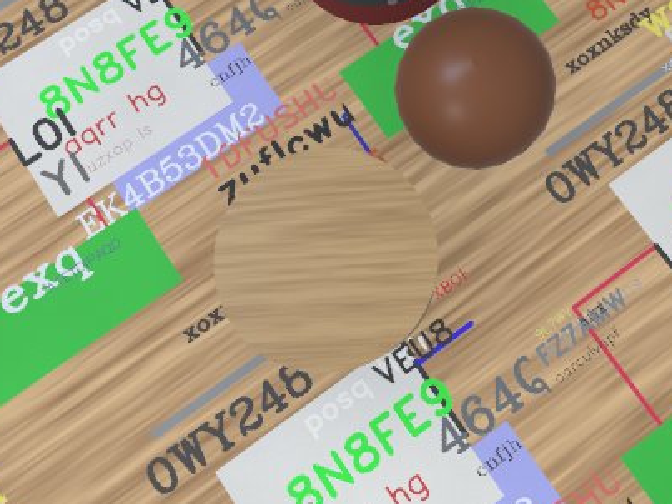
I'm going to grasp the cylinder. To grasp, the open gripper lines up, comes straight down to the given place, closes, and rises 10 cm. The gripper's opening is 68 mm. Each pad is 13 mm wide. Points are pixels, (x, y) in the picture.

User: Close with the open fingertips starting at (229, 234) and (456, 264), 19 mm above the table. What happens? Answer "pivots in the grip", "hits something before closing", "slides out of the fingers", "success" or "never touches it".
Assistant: success
